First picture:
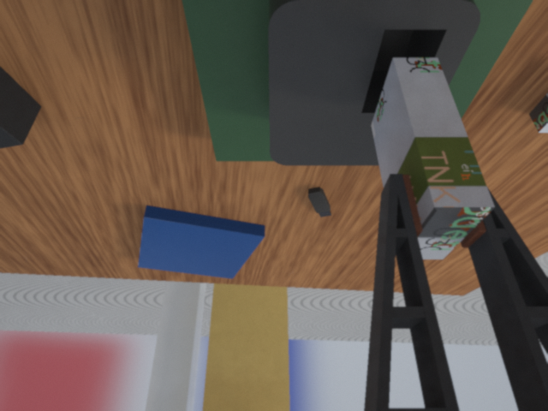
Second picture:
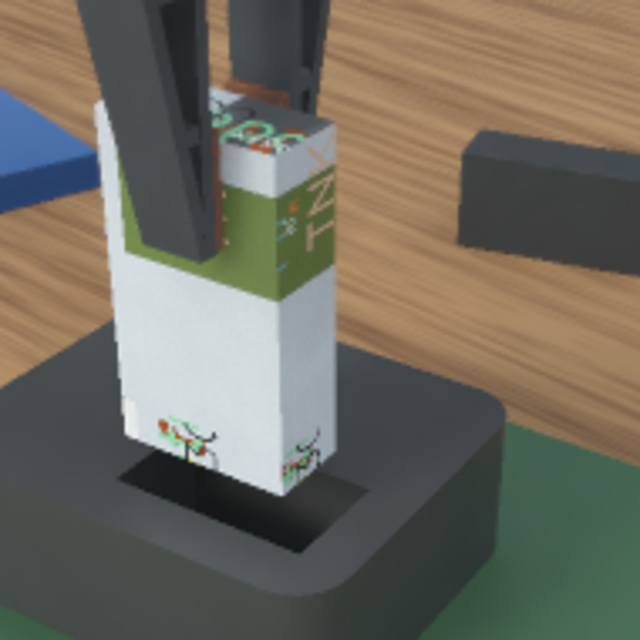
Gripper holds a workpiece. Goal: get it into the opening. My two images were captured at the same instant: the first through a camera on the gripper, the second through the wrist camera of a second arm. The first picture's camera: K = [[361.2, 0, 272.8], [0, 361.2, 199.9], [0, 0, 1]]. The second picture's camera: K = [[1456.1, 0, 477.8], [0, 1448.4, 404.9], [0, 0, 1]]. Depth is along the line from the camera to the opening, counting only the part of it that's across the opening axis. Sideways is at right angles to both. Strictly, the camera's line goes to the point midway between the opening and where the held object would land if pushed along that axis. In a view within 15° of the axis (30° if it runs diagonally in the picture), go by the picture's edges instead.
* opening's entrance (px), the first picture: (399, 76)
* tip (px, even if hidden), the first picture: (400, 93)
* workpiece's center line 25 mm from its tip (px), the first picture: (411, 134)
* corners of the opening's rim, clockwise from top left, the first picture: (384, 29), (447, 29), (410, 112), (361, 112)
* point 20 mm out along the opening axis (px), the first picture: (407, 106)
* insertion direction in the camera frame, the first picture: [0.00, -0.85, 0.53]
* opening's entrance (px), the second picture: (242, 484)
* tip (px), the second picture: (230, 446)
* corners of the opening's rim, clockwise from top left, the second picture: (115, 479), (192, 422), (369, 490), (299, 554)
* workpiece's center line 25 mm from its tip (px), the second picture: (225, 342)
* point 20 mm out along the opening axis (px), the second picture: (239, 404)
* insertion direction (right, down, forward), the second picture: [-0.05, 0.84, 0.54]
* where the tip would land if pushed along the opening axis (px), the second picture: (231, 480)
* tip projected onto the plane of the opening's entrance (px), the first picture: (397, 81)
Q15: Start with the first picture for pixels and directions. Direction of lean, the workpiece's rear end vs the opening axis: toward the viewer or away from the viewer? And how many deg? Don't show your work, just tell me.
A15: 0 degrees
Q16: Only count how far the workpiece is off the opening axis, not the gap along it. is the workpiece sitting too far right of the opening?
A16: no
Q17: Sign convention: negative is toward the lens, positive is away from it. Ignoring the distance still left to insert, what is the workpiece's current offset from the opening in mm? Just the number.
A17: 2.6
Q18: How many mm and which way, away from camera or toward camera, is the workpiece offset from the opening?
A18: 2.6 mm away from the camera.
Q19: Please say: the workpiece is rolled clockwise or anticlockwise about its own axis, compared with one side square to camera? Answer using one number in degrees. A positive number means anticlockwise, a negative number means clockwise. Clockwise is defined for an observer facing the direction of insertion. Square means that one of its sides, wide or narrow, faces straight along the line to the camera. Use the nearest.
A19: -27
